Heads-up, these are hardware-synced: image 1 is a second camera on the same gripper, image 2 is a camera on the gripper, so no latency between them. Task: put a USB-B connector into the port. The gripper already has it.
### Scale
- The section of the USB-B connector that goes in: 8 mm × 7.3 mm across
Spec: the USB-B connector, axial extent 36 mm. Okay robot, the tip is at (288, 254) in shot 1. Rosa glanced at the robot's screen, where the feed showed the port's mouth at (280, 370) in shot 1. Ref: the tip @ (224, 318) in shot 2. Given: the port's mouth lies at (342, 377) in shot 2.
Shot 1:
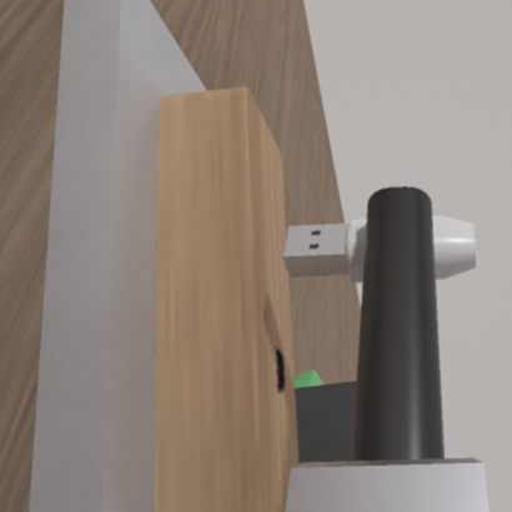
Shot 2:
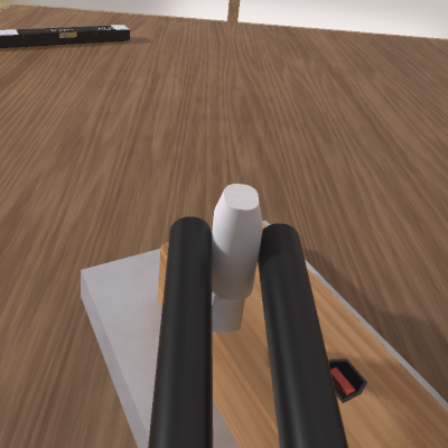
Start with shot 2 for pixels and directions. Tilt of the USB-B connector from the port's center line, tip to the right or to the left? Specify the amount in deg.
2° left
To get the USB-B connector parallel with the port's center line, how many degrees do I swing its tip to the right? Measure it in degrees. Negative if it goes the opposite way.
2
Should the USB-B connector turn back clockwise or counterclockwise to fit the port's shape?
counterclockwise
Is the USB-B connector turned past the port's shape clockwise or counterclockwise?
clockwise
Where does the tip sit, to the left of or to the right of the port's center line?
Left
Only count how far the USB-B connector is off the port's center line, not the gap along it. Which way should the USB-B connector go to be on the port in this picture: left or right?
right
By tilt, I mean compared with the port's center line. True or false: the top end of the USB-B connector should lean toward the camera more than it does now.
False
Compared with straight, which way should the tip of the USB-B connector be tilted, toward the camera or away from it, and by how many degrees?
Toward the camera, 5°
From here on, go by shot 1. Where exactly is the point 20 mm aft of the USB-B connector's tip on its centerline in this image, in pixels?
(391, 249)
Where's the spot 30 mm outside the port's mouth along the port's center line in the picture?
(418, 354)
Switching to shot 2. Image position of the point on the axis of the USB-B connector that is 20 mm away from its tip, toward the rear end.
(233, 253)
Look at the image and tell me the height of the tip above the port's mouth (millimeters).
7
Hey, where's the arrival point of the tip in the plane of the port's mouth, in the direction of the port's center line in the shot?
(221, 341)
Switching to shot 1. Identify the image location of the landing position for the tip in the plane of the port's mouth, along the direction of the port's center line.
(253, 258)
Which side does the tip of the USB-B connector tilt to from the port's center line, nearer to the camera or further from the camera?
Further
